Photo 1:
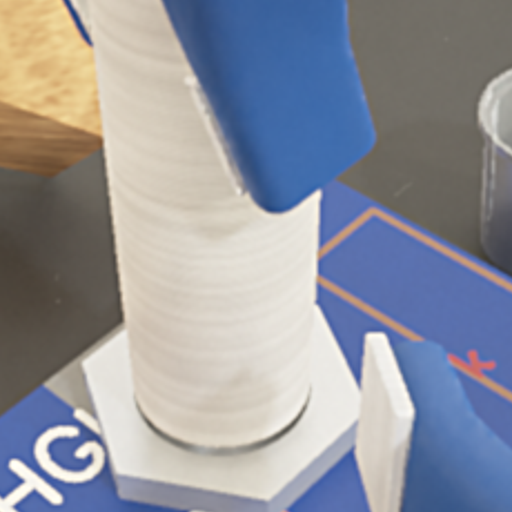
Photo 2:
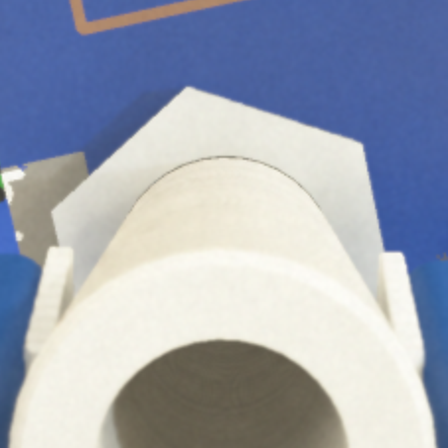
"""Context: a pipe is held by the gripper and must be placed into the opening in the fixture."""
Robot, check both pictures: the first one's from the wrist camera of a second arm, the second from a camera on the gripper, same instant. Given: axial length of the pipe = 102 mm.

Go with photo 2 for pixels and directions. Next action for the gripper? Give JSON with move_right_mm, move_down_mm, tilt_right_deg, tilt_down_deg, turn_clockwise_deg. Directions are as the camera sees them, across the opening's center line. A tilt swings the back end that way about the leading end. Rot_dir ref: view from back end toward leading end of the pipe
{"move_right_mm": 0.0, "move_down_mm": 0.0, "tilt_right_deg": 0, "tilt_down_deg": 0, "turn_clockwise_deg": 0}
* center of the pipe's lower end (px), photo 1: (221, 375)
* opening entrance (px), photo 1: (221, 384)
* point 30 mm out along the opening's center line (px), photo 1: (217, 247)
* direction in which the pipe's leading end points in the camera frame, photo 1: [0.06, 0.66, 0.75]
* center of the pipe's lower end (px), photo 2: (225, 269)
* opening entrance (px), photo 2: (225, 266)
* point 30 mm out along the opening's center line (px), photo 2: (225, 300)
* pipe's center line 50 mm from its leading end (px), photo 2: (224, 334)
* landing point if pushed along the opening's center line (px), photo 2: (225, 267)
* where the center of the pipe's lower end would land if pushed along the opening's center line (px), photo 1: (221, 385)
